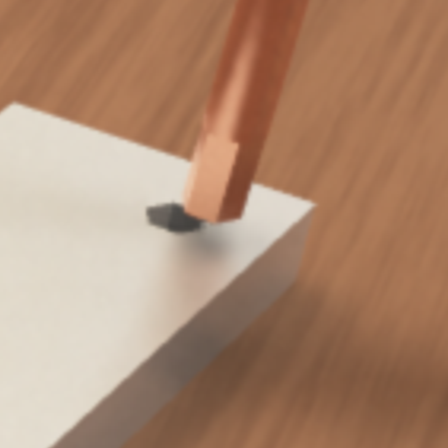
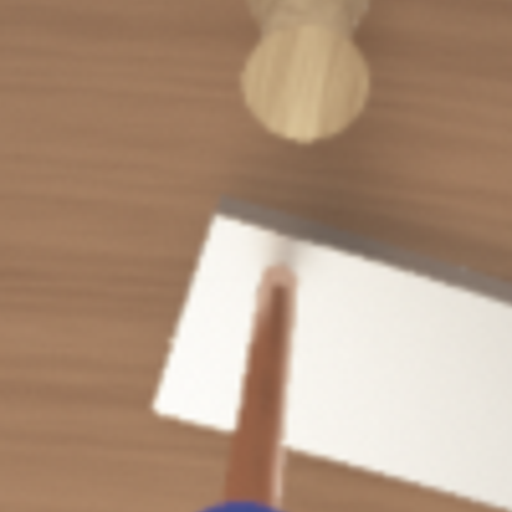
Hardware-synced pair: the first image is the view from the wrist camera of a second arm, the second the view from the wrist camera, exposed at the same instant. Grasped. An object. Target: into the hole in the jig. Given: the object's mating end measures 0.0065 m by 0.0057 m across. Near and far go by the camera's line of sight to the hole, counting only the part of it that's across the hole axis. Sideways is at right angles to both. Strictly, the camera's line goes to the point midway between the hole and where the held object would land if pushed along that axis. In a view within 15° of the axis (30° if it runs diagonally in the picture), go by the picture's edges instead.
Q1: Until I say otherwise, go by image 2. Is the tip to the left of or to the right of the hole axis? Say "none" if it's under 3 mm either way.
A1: none
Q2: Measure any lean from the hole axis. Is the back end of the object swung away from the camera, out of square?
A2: No
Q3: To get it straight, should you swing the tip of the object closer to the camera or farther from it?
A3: closer
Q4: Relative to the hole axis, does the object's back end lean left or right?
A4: Left
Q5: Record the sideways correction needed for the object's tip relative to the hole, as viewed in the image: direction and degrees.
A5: Left, 2°
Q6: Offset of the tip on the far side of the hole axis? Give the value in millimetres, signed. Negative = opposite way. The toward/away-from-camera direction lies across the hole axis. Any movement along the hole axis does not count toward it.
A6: -3.3
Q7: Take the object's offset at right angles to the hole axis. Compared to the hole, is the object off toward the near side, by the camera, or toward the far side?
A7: Toward the near side, 3.3 mm.
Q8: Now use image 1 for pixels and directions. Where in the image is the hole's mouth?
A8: (175, 218)
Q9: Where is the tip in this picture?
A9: (210, 211)
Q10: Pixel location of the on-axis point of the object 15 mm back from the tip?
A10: (247, 85)
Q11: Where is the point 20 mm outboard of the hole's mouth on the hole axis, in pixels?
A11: (212, 51)
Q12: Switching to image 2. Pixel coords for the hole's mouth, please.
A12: (273, 293)
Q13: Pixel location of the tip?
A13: (278, 280)
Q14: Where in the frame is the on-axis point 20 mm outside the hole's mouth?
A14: (270, 349)
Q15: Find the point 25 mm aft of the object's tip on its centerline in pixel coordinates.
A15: (270, 343)
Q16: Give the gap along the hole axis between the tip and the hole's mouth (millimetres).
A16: 2.1
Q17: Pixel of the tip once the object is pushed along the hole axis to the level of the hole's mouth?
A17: (279, 275)
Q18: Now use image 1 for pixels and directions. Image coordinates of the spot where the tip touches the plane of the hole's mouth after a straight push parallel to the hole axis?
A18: (206, 227)
